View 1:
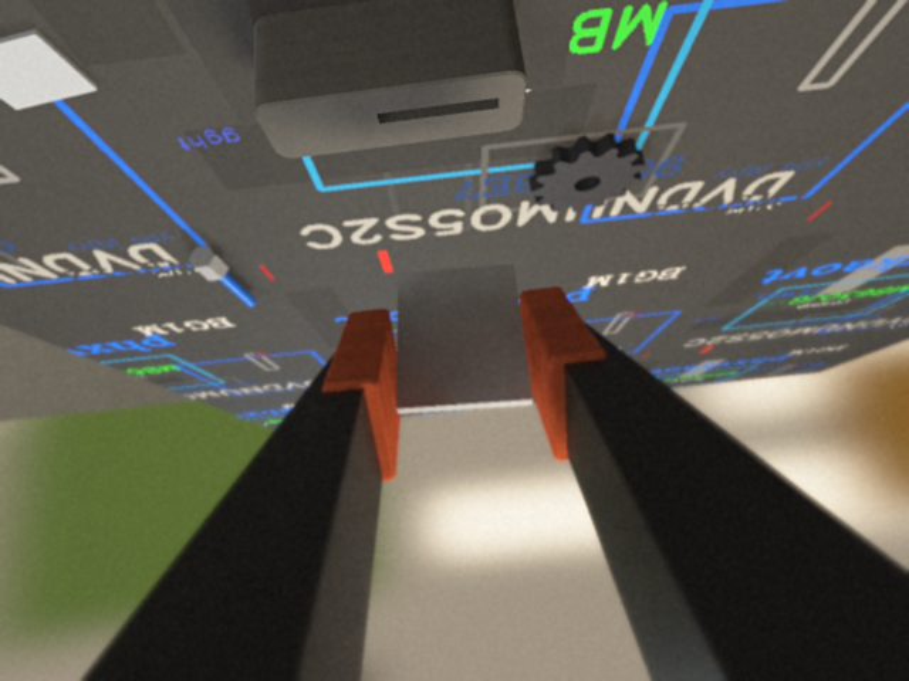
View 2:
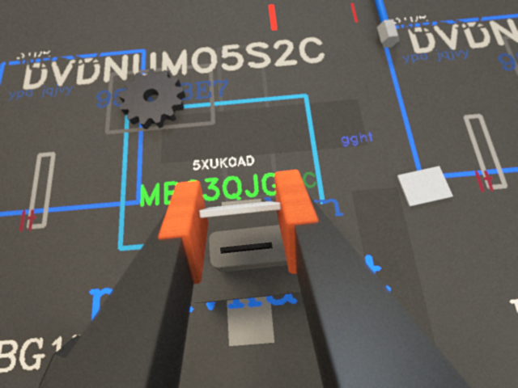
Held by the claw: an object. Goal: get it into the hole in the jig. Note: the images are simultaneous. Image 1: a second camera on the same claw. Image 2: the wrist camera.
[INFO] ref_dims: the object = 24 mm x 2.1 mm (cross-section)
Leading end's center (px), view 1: (456, 271)
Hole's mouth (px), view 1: (438, 111)
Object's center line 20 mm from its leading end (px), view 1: (460, 350)
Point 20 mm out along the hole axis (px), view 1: (448, 196)
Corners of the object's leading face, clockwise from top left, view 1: (398, 272), (513, 263), (513, 270), (399, 279)
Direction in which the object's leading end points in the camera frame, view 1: [-0.03, -0.82, 0.57]
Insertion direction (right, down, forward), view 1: [-0.10, -0.95, 0.28]
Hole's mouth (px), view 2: (246, 247)
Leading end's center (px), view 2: (239, 207)
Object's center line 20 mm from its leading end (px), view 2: (240, 208)
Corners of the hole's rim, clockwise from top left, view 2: (220, 247), (271, 241), (272, 248), (220, 253)
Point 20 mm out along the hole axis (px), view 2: (243, 240)
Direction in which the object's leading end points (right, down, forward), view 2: [-0.04, 0.01, 1.00]
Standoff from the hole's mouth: 31 mm
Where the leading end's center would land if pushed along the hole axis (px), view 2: (244, 224)
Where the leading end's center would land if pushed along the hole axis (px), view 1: (441, 145)
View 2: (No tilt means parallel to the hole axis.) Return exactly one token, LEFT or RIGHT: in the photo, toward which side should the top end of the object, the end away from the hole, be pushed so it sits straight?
LEFT
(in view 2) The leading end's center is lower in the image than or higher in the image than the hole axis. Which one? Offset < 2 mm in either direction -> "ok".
Higher
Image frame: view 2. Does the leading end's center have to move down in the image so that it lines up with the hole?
Yes
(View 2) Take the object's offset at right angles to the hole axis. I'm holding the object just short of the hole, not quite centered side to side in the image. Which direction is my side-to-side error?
Leftward.
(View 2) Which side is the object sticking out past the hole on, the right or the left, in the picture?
left
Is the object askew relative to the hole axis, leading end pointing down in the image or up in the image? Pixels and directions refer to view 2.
Up
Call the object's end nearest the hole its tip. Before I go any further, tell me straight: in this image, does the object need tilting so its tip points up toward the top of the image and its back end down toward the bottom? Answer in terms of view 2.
No
